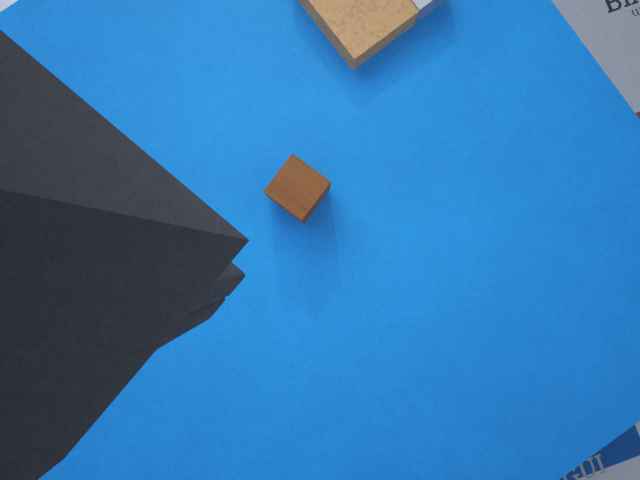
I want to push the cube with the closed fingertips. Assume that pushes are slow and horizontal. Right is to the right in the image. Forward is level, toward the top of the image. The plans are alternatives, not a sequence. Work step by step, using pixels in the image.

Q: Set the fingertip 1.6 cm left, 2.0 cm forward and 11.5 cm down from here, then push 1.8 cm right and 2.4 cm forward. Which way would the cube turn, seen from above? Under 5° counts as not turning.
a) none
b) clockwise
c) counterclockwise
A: Center of mass: (298, 190)
Path: (248, 229) to (282, 184)
Looking along the push, its line passes 0.9 cm left of the center of mass.
Pushing on the left turns it clockwise.
Answer: b

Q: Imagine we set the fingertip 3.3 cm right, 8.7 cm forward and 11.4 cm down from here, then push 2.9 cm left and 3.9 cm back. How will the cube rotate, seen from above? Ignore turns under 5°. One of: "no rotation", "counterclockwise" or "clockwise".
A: Center of mass: (298, 190)
Path: (338, 106) to (283, 177)
Looking along the push, its line passes 1.1 cm right of the center of mass.
Pushing on the right turns it counterclockwise.
Answer: counterclockwise

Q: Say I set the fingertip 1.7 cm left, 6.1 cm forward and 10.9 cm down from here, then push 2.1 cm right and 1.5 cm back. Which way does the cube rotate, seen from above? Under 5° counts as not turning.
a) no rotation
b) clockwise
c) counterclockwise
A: Center of mass: (298, 190)
Path: (244, 149) to (283, 178)
The line of the push goes through the center of mass.
That leaves almost no lever to turn it.
Answer: a

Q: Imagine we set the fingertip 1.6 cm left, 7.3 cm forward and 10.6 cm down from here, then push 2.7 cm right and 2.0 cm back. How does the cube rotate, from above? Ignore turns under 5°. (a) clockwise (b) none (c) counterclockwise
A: Center of mass: (298, 190)
Path: (245, 125) to (297, 164)
Looking along the push, its line passes 1.0 cm left of the center of mass.
Pushing on the left turns it clockwise.
Answer: a

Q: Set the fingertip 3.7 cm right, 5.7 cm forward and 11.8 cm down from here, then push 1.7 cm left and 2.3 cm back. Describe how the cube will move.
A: Center of mass: (298, 190)
Path: (346, 161) to (315, 202)
Looking along the push, its line passes 1.1 cm left of the center of mass.
Pushing on the left turns it clockwise.
Answer: It slides, and turns clockwise by about 40° (seen from above).

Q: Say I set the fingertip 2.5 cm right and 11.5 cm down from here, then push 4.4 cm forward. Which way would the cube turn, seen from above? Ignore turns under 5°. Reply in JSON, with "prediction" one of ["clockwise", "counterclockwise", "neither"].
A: Center of mass: (298, 190)
Path: (323, 265) to (323, 184)
Looking along the push, its line passes 1.3 cm right of the center of mass.
Pushing on the right turns it counterclockwise.
Answer: {"prediction": "counterclockwise"}

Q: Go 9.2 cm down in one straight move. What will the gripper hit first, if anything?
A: Path of the gripper's tip: (211, 283) to (271, 267)
Height above the table: 12.6 cm to 3.5 cm
Nothing is in the way.
Answer: Nothing

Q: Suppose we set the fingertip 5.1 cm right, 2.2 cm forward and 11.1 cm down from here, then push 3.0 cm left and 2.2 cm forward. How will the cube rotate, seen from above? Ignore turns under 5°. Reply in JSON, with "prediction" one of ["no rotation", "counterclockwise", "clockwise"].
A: Center of mass: (298, 190)
Path: (372, 224) to (316, 182)
Looking along the push, its line passes 0.9 cm right of the center of mass.
Pushing on the right turns it counterclockwise.
Answer: {"prediction": "counterclockwise"}
